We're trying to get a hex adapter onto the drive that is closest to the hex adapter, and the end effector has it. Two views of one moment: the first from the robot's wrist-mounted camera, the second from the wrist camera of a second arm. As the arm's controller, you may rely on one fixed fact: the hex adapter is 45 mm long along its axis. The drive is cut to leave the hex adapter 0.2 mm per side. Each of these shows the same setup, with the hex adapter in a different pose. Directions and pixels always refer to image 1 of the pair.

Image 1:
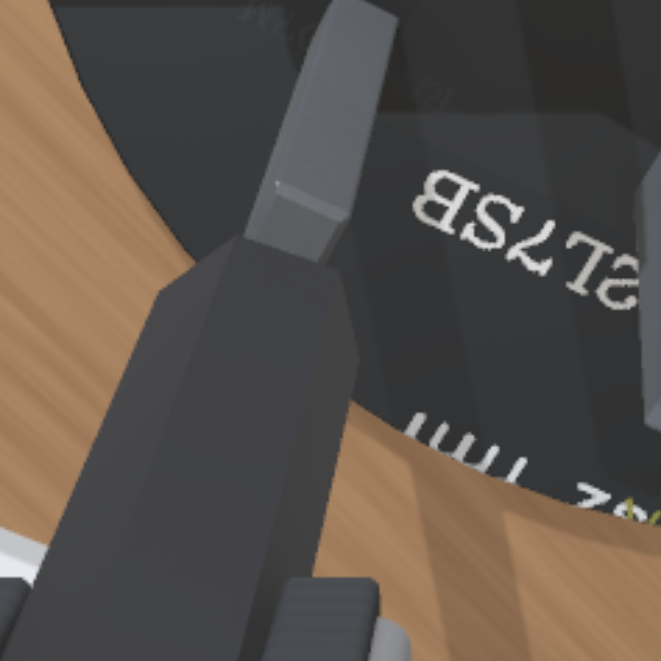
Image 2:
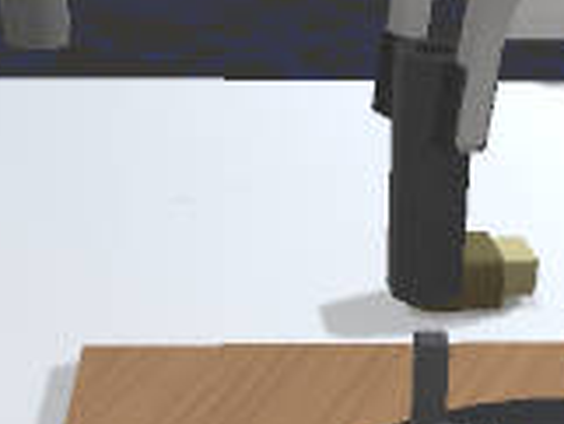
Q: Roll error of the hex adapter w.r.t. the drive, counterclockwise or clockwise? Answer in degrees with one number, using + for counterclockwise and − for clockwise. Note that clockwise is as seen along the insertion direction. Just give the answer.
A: 6
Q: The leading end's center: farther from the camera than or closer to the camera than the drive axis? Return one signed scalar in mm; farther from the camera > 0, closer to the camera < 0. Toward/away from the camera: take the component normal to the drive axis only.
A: 1.9
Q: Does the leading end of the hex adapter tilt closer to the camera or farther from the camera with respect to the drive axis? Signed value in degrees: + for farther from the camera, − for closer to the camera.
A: 0
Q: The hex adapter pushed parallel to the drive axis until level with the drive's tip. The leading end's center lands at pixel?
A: (282, 252)
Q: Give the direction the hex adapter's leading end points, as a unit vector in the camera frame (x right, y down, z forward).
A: [0.01, -0.41, 0.91]

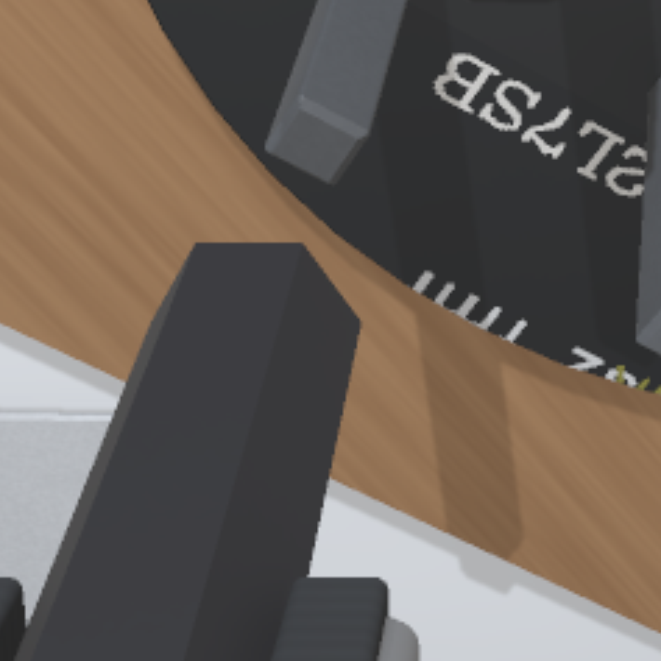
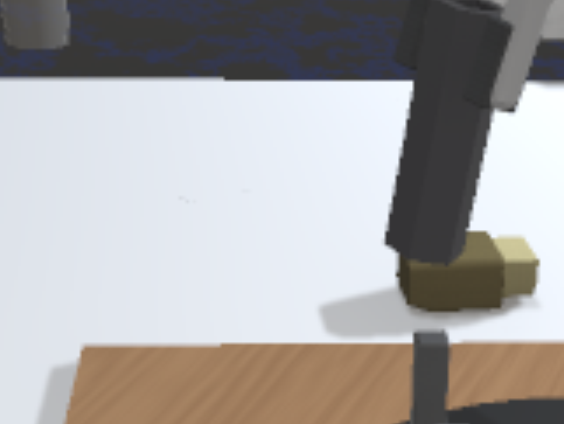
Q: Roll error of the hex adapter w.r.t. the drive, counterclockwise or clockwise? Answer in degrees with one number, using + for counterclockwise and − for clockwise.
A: 32
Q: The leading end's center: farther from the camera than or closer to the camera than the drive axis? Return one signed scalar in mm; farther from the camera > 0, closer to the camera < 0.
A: 2.3
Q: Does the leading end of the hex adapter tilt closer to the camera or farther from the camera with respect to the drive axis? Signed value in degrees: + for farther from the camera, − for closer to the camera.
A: 9
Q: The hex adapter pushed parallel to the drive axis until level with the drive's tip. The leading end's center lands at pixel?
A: (306, 168)
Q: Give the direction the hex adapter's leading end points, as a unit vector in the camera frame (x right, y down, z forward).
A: [0.00, -0.42, 0.91]
